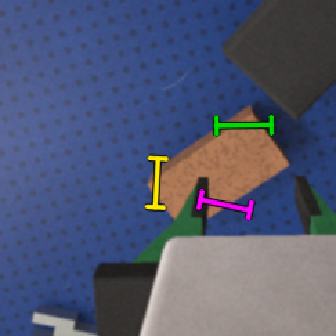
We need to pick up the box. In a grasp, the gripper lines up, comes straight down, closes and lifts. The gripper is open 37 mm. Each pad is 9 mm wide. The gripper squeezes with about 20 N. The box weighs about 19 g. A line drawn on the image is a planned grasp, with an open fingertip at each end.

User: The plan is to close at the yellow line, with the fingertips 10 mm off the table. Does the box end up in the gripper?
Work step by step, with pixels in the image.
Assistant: Open fingertips: [155, 207] and [158, 158]
Way in: clear.
The fingers overlap it by 11 mm from their tips.
They meet a corner or a slope.
That's too steep for friction to hold.
Answer: No.
